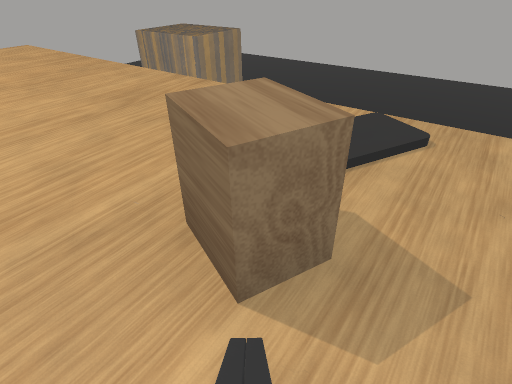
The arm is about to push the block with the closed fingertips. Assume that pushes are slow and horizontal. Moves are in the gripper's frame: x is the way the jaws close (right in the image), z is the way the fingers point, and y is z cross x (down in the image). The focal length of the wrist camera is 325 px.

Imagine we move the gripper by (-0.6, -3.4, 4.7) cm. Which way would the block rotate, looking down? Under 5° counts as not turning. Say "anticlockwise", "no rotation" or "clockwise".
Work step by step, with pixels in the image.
The push goes from (246, 370) to (235, 256).
In the image, it goes mostly up.
The center of mass is at (252, 180). Projected to the push's height, it's at (253, 219).
The push's line passes left of the center of mass.
Pushing up, left of the center of mass, turns it clockwise.
Answer: clockwise
